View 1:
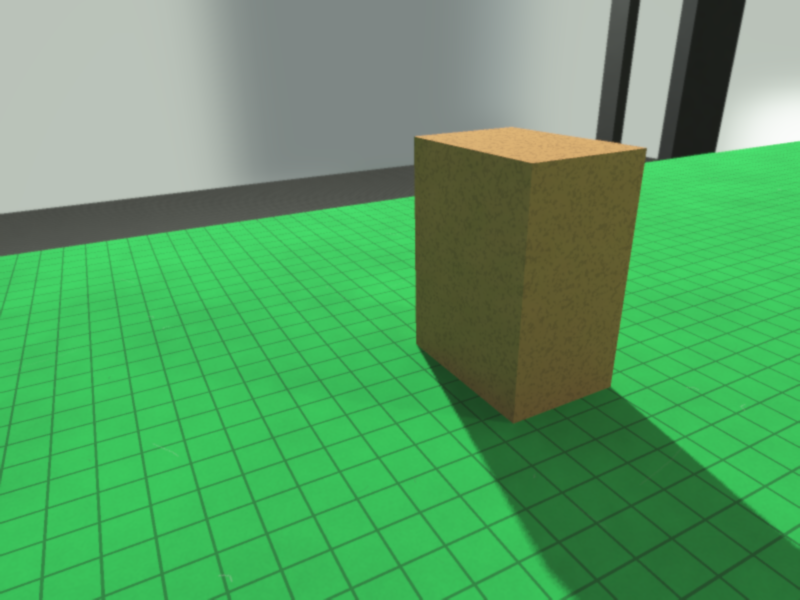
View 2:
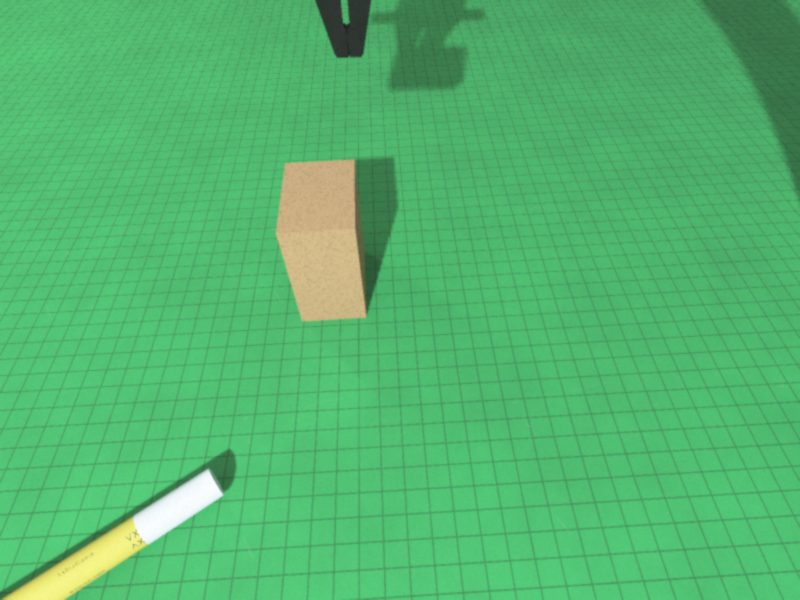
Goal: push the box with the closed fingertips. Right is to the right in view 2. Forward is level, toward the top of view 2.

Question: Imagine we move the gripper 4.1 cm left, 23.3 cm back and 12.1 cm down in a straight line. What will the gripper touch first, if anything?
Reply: The box
